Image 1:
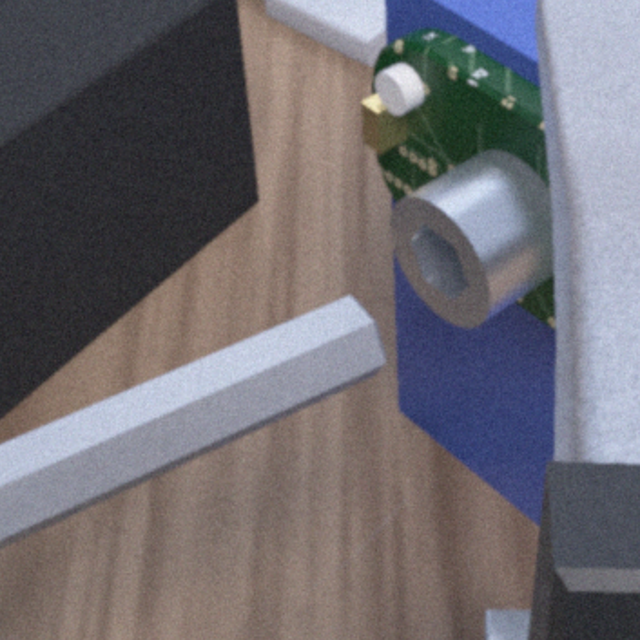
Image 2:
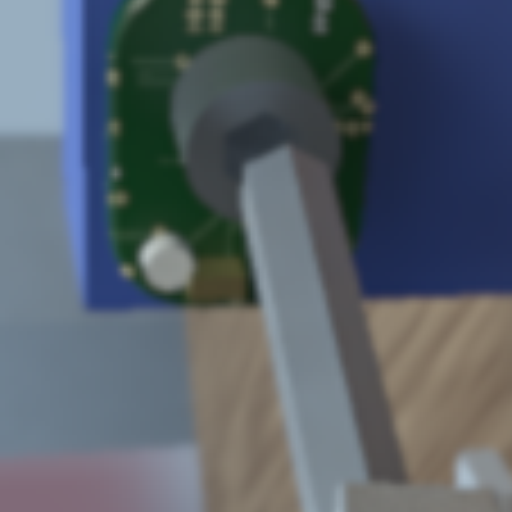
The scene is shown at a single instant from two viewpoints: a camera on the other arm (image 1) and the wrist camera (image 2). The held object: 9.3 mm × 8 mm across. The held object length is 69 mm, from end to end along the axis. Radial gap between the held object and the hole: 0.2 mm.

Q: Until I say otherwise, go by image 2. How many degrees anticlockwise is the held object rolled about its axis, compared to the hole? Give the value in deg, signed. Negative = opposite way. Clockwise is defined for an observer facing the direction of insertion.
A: 0

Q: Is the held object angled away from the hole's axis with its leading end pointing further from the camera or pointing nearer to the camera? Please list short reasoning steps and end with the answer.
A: If it were straight, the held object would be seen about 28° from end-on
It's seen about 36° from end-on
Its rear end leans 36 - 28 = 8° further from the camera, so its leading end points nearer to the camera
So: nearer

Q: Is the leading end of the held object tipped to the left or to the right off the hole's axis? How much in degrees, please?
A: right, 5°

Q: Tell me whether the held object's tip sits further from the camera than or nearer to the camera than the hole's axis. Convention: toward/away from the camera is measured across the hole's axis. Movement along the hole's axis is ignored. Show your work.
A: Image 2: leading end at [283, 181], hole at [263, 153]
Image 1: leading end at [366, 334], hole at [438, 263]
Let g be the gap along the axis, d the offset away from image 2's camera, and s the offset to the right in image 2
s ≈ 0.9 mm
In image 2 it looks 3.3 mm out along the axis: 0.45 g + 0.89 d = 3.3
In image 1 it looks 10.3 mm out along the axis: 0.87 g + 0.43 d + 0.25 s = 10.3
Solving: g = 13.0 mm, d = -2.9 mm
So: nearer
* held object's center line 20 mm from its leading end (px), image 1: [191, 412]
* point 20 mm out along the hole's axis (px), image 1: [295, 353]
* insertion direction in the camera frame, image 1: [0.70, -0.44, 0.56]
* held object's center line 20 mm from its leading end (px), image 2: [312, 309]
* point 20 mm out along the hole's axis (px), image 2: [296, 242]
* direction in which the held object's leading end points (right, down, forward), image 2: [-0.17, -0.66, 0.73]
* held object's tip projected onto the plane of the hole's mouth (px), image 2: [262, 126]
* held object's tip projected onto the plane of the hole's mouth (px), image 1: [458, 275]

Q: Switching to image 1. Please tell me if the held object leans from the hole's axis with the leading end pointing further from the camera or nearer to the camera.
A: nearer

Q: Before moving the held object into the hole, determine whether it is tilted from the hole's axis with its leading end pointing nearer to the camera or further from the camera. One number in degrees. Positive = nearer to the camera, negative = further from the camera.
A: 4
